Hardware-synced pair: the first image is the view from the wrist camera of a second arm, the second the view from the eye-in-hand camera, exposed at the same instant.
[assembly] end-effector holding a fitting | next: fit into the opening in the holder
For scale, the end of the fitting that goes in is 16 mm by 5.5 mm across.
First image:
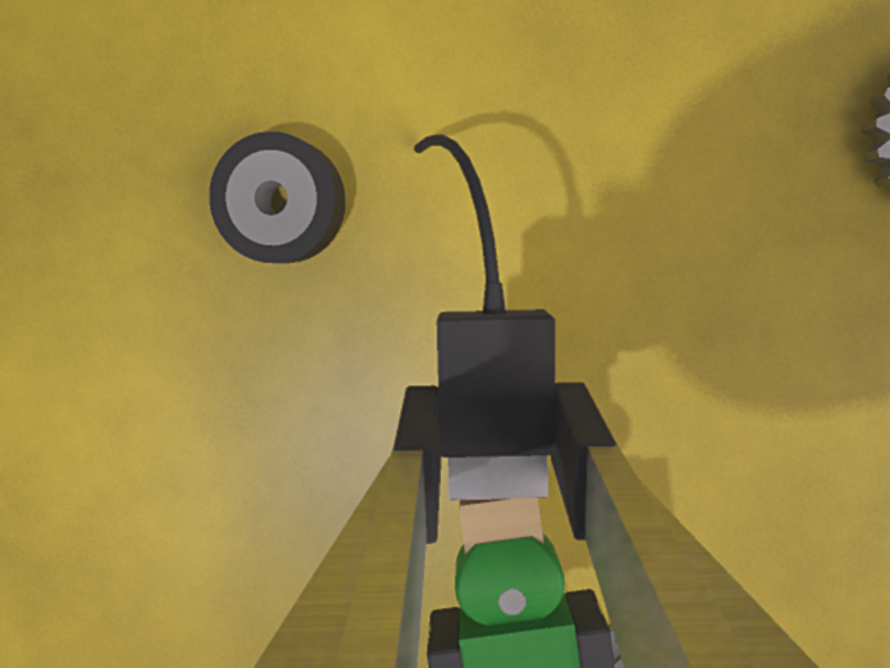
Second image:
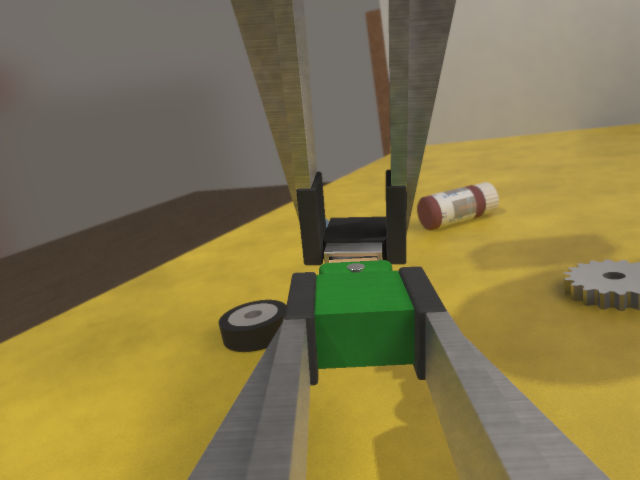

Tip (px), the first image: [497, 496]
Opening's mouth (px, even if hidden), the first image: [497, 491]
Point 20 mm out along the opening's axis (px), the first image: [498, 583]
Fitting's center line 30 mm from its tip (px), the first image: [516, 635]
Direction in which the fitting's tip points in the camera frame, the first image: [-0.14, -0.99, -0.08]
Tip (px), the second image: [353, 266]
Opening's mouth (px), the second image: [353, 264]
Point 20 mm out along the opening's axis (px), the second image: [349, 289]
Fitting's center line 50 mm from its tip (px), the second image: [364, 336]
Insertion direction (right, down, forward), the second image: [0.11, -0.32, 0.94]
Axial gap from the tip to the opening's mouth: 1 mm
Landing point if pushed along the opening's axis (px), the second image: [353, 264]
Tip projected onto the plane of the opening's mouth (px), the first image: [496, 491]

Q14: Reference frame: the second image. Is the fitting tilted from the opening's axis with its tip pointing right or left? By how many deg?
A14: Left, 6°

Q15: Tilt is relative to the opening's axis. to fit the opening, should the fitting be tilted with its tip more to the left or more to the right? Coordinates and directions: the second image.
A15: right

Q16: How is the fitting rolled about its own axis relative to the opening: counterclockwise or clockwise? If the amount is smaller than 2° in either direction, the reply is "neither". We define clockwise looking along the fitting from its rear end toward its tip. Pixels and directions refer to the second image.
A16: neither

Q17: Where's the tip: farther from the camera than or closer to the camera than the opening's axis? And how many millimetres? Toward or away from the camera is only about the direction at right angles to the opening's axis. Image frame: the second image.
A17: 0 mm

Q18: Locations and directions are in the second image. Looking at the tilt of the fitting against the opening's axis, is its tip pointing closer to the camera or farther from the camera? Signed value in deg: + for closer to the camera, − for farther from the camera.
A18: -4

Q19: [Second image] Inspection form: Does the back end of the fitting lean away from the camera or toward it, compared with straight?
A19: The back end leans 4° toward the camera.

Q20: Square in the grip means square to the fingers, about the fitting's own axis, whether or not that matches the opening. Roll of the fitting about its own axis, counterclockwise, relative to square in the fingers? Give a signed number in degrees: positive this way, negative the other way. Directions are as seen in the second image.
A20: 0
